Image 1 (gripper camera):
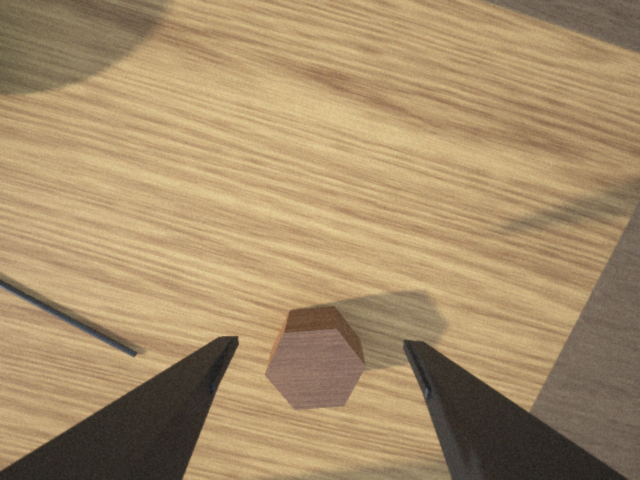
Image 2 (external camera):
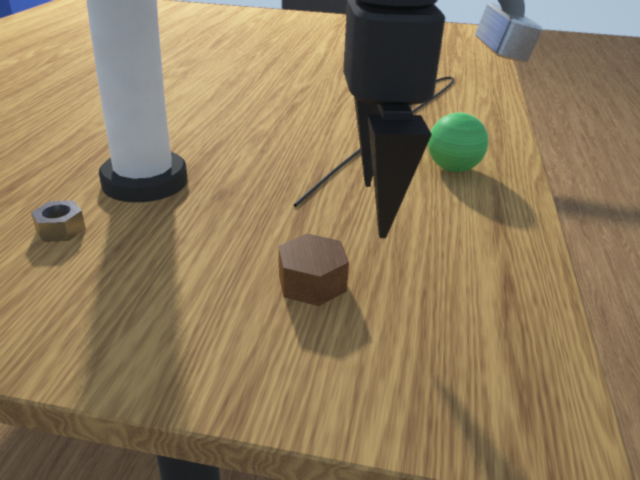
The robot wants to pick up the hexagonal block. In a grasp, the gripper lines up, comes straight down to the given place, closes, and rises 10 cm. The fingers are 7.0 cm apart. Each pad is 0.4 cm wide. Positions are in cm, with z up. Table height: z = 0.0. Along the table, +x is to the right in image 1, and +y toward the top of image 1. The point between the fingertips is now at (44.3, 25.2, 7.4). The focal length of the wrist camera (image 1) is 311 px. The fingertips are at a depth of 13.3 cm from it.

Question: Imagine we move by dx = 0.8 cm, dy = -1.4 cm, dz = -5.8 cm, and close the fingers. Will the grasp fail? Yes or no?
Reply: Yes
